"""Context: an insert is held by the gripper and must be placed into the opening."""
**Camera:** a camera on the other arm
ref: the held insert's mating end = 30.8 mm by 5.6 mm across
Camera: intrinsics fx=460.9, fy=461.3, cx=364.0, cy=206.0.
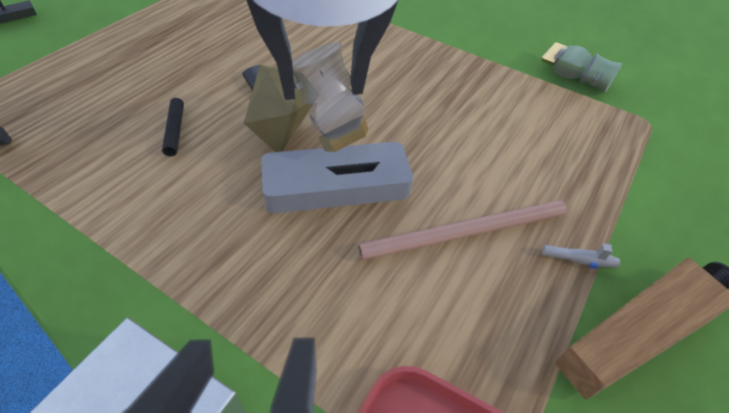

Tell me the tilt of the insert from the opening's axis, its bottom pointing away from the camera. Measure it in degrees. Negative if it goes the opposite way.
-13
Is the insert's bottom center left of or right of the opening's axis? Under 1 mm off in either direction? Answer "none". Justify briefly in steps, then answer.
Bottom at [348, 142], opening at [353, 168]
Gap along the axis ≈ 15.3 mm
Pushed straight in, it lands at [348, 160]
Its miss has a component of 5.7 px left
Scale that way ≈ 1.59 px/mm
Offset = 5.7 / 1.59 = 3.6 mm
Answer: Left
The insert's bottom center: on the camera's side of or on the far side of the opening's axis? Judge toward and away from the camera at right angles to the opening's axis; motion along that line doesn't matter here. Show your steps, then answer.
Bottom at [348, 142], opening at [353, 168]
Gap along the axis ≈ 15.3 mm
Pushed straight in, it lands at [348, 160]
Its miss has a component of 7.9 px away from the camera
Scale that way ≈ 1.13 px/mm
Offset = 7.9 / 1.13 = 7.0 mm
Answer: Far side
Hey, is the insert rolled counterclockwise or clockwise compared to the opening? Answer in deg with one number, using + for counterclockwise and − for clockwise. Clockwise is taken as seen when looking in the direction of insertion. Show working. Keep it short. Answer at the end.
Across its bottom, its midline runs from [328, 153] to [368, 132]
Matched to the opening, that would run from [327, 150] to [370, 135]
So it's rolled about 15° counterclockwise
Answer: 15
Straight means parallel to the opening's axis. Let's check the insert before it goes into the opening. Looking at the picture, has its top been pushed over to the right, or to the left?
Left
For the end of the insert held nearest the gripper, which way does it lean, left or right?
left
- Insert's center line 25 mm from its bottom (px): [334, 106]
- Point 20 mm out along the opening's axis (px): [354, 145]
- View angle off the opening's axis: 44 deg
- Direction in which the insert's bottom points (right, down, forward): [0.31, 0.75, 0.59]
